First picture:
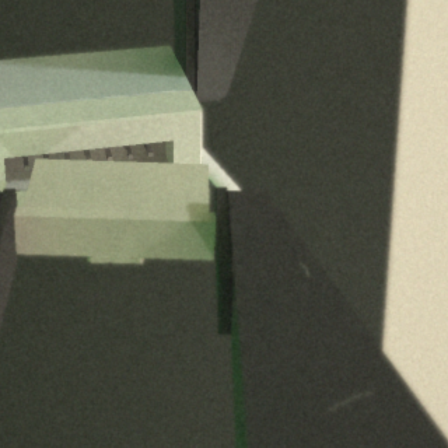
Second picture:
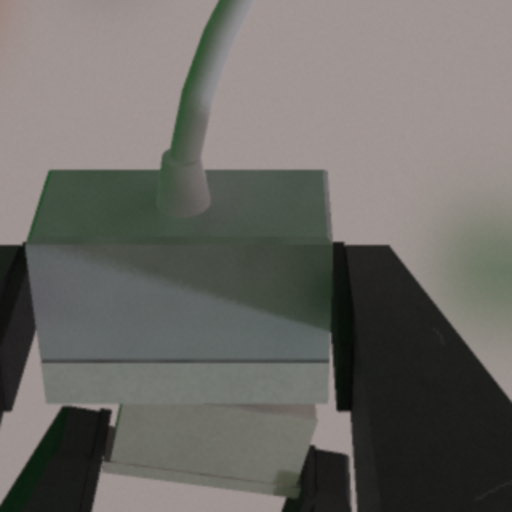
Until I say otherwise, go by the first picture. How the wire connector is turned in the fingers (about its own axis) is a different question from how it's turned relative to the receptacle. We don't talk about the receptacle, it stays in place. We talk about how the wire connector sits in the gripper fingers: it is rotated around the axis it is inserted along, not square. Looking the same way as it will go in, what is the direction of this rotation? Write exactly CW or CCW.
CW
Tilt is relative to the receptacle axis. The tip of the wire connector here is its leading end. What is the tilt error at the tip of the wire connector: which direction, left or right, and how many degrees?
Right, 13°
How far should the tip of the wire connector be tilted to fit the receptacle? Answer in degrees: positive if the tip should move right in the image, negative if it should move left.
-13°
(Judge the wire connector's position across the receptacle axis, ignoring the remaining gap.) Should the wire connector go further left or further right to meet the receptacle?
left
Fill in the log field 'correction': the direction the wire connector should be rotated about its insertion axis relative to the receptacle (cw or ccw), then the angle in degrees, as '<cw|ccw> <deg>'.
ccw 2
